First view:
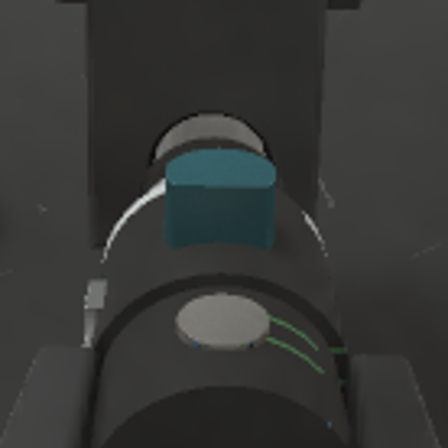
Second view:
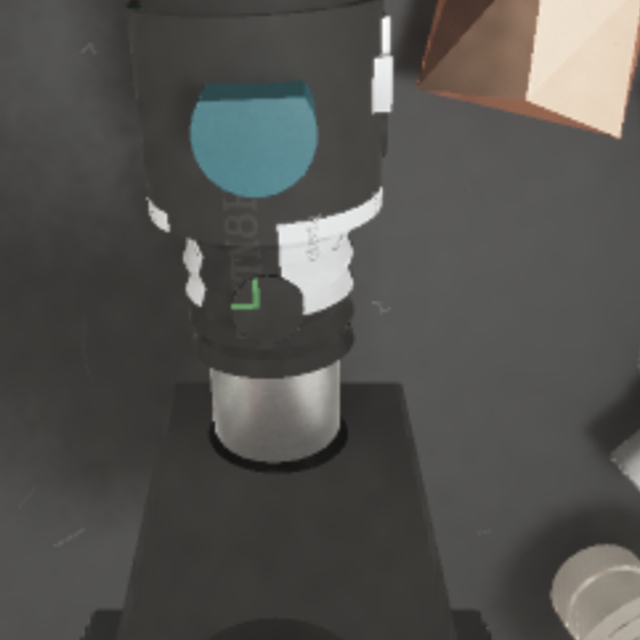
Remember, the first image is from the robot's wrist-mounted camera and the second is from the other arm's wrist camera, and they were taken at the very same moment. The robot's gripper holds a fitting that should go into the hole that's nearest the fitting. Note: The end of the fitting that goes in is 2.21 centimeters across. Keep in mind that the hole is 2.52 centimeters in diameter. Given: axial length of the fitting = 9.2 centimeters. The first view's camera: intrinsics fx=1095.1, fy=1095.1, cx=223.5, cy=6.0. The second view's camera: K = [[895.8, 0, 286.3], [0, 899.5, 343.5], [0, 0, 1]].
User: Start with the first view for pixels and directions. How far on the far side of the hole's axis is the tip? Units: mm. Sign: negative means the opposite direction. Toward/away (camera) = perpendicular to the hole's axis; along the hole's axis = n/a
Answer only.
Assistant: -2
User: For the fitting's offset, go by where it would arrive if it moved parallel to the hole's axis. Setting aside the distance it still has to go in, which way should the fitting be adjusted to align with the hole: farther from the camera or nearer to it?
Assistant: Farther
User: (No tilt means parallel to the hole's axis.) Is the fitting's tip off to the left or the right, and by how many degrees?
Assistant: The left, 2°
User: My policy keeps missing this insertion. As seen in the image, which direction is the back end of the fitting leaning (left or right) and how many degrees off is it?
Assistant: Right, 2 degrees
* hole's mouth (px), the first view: (210, 170)
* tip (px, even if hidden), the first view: (210, 164)
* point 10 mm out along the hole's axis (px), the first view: (209, 193)
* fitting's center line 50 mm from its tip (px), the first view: (215, 305)
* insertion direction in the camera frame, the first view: [0.01, -0.28, 0.96]
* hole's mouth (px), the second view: (278, 431)
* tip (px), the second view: (277, 427)
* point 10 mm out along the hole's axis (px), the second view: (278, 383)
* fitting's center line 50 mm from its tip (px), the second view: (262, 147)
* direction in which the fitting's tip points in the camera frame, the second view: [0.04, 0.88, 0.47]
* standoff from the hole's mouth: 2 mm
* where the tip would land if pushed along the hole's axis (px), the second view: (277, 438)
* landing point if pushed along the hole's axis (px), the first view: (211, 159)
